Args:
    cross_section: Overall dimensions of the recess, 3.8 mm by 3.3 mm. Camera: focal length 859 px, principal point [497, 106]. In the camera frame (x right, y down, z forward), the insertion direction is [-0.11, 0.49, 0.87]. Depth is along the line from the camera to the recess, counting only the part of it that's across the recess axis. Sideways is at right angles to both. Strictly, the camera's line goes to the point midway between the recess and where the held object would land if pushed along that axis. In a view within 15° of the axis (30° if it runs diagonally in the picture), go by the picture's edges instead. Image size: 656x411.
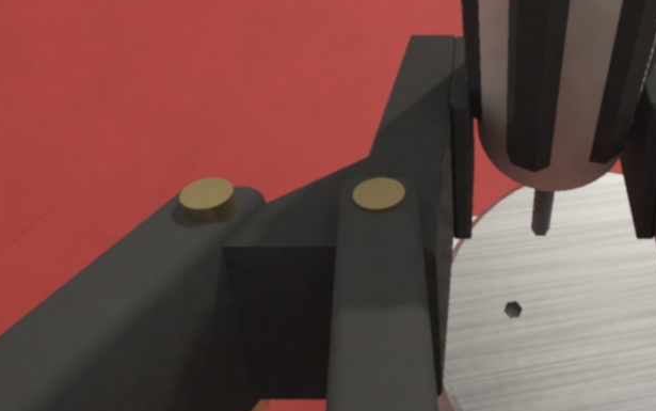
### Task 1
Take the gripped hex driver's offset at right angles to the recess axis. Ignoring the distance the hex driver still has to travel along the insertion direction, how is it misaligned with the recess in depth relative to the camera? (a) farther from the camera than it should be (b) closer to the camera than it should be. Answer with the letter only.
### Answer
a
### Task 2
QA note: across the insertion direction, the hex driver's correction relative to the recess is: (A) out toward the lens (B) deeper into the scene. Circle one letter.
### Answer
A
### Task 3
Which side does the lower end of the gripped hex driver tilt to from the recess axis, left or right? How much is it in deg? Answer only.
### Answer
Right, 6 degrees
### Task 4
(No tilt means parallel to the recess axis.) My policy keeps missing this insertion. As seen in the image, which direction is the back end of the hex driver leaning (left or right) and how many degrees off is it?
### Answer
Left, 6 degrees
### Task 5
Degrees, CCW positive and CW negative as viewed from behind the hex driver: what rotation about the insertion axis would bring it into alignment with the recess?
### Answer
11°
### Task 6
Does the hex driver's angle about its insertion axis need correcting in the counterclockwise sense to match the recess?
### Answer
Yes.
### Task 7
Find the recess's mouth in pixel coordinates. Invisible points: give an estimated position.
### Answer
[513, 309]
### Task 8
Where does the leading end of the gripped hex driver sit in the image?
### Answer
[540, 228]
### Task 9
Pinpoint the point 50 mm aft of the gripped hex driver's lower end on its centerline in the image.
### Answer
[558, 69]
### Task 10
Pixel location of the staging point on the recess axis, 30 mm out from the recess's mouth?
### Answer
[536, 258]
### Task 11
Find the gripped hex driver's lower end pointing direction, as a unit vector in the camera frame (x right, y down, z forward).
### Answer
[0.00, 0.49, 0.87]
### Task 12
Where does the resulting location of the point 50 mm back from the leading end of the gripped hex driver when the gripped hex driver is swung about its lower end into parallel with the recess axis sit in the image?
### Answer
[606, 71]
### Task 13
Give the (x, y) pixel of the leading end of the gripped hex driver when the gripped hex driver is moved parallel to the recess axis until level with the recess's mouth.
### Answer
[514, 289]
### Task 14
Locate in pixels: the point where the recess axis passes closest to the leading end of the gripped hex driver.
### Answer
[538, 252]
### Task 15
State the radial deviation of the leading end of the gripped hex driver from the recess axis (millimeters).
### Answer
4.1 mm
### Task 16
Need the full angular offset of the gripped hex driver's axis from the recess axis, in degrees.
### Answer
6 degrees
